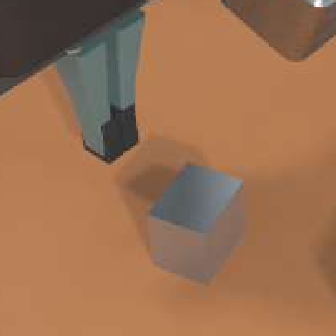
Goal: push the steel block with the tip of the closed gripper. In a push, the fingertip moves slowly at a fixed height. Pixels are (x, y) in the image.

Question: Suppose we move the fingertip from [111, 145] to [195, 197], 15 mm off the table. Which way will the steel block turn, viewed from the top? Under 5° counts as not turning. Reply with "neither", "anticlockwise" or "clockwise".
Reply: clockwise
